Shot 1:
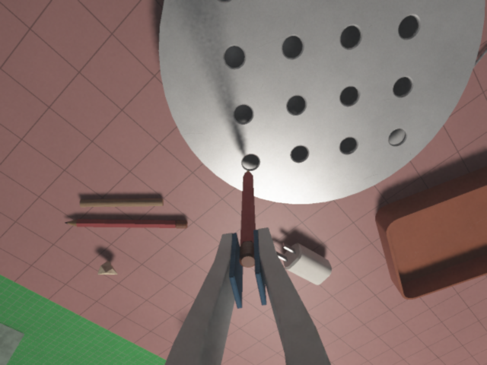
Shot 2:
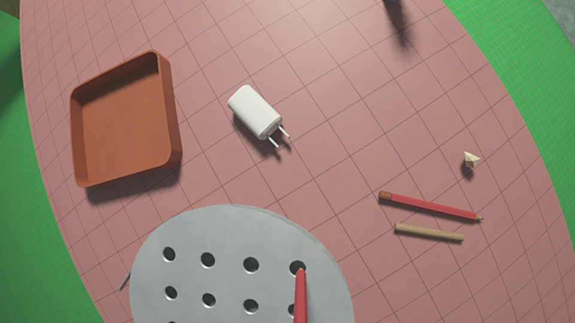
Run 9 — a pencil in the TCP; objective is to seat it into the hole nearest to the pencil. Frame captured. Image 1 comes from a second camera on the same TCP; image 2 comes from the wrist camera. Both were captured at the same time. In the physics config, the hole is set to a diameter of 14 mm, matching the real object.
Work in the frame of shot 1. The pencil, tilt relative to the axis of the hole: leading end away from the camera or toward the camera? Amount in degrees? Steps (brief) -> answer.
If it were straight, the pencil would be seen about 27° from end-on
It's seen about 22° from end-on
Its back end leans 27 - 22 = 5° toward the camera, so its leading end points away from the camera
=> Away, 5 deg
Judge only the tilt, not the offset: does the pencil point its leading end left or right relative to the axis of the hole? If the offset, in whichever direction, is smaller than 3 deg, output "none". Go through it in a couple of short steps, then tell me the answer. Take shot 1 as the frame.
Leading end at (248, 170)
50 mm back along its center line: (248, 199)
If it were straight, that would be at (255, 205)
The difference has a component of 5.8 px left
At about 1.57 px/mm, that's 5.8 / 1.57 = 3.7 mm
Its back end leans asin(3.7 / 50) = 4° that way, so its leading end points right
=> Right
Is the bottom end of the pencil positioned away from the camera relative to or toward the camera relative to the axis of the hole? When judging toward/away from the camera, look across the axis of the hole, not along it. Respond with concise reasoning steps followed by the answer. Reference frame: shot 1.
Shot 1: leading end at (248, 170), hole at (250, 162)
Shot 2: leading end at (300, 267), hole at (297, 268)
Let g be the gap along the axis, d the offset away from shot 1's camera, and s the offset to the right in shot 1
s ≈ -3.5 mm
In shot 1 it looks 5.7 mm out along the axis: 0.43 g + 0.9 d + 0.01 s = 5.7
In shot 2 it looks -1.4 mm out along the axis: 0.32 g - 0.91 d + 0.27 s = -1.4
Solving: g = 7.1 mm, d = 3.0 mm
=> Away
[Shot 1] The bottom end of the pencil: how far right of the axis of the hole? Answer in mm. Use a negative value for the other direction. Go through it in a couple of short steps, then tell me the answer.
Leading end at (248, 170), hole at (250, 162)
Gap along the axis ≈ 7.1 mm
Pushed straight in, it lands at (247, 166)
Its miss has a component of 4.3 px left
Scale that way ≈ 1.25 px/mm
Offset = 4.3 / 1.25 = 3.4 mm
=> -3.4
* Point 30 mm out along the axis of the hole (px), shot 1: (254, 180)
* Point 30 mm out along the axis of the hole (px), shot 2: (293, 280)
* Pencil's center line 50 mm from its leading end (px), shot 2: (300, 297)
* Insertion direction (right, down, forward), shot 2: [0.14, 0.08, 0.99]
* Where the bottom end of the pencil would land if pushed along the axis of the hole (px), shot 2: (301, 265)
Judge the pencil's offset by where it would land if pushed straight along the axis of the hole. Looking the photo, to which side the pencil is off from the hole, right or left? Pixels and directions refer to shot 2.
Right
